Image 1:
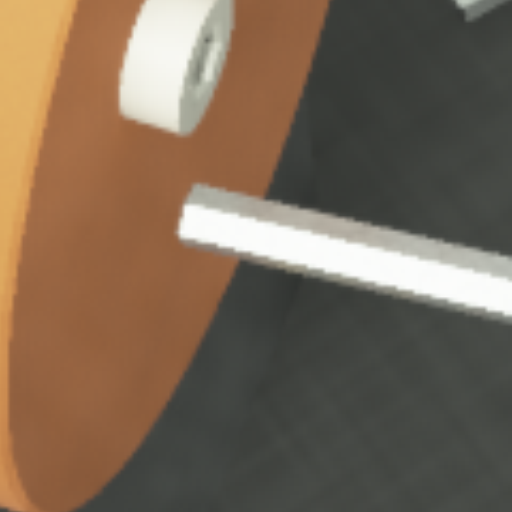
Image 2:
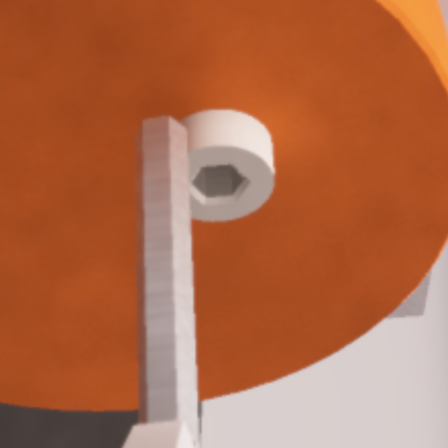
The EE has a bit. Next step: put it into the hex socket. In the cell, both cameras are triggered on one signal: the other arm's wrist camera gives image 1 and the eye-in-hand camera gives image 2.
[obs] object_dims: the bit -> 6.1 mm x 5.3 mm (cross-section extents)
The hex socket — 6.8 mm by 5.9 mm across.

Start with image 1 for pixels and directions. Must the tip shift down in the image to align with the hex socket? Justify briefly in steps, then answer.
Tip at (185, 213), hex socket at (206, 63)
Gap along the axis ≈ 2.4 mm
Pushed straight in, it lands at (161, 206)
Its miss has a component of 149.5 px down in the image
Scale that way ≈ 10.58 px/mm
Offset = 149.5 / 10.58 = 14.1 mm
Answer: No

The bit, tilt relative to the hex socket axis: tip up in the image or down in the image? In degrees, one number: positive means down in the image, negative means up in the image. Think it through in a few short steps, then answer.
Tip at (185, 213)
30 mm back along its center line: (492, 286)
If it were straight, that would be at (485, 307)
The difference has a component of 22.1 px up in the image
At about 10.73 px/mm, that's 22.1 / 10.73 = 2.1 mm
Its back end leans asin(2.1 / 30) = 4° that way, so its tip points down in the image
Answer: 4

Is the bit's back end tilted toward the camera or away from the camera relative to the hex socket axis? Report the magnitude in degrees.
Away, 1 degree

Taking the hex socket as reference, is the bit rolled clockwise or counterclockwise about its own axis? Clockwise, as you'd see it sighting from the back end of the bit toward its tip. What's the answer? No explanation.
Counterclockwise
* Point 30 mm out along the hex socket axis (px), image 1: (505, 155)
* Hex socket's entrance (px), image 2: (217, 185)
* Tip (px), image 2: (160, 130)
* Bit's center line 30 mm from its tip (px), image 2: (166, 360)
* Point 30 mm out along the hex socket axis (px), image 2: (227, 389)
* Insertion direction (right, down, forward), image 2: [0.00, -0.88, 0.48]
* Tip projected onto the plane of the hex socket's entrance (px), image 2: (160, 115)

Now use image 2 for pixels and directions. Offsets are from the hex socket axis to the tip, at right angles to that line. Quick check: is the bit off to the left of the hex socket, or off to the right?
It's off to the left.

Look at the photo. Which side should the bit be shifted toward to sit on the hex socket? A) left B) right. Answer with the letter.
B
